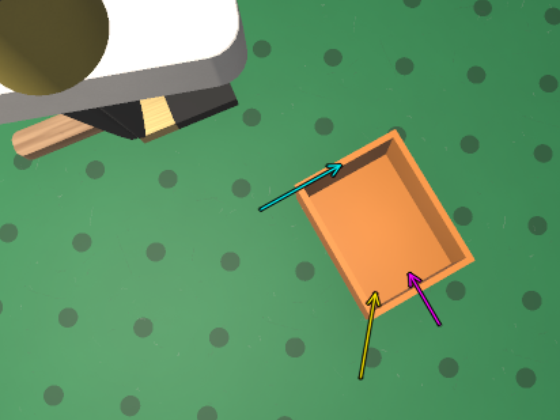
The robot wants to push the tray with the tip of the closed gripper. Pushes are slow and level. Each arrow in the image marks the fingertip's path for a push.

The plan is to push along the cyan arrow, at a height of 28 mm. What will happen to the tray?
It slides, and turns clockwise by about 30° (seen from above).
